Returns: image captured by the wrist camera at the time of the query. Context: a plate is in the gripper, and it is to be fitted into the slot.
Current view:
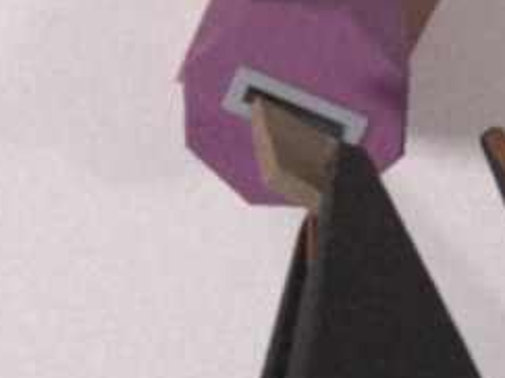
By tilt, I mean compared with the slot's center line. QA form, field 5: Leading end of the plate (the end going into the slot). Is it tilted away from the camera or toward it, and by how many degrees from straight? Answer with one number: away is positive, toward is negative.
13.2°
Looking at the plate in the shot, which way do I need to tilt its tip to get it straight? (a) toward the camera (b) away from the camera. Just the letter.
a
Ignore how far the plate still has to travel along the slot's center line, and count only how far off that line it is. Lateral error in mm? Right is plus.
1.9 mm
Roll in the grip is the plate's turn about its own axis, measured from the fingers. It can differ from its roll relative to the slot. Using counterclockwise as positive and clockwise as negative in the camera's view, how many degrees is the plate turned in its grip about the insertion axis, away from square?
-13.5°
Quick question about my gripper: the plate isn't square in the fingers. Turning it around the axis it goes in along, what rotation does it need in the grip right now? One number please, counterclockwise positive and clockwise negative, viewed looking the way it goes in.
13.5°
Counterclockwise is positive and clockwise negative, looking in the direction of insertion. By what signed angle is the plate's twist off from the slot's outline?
-10.1°
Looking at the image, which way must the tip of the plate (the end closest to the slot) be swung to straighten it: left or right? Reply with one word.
right
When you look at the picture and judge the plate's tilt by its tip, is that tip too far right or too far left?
The tip is too far left.
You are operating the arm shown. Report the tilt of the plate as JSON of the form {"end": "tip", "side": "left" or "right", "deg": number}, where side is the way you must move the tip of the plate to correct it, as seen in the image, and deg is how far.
{"end": "tip", "side": "right", "deg": 7.6}
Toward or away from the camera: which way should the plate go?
Away from the camera
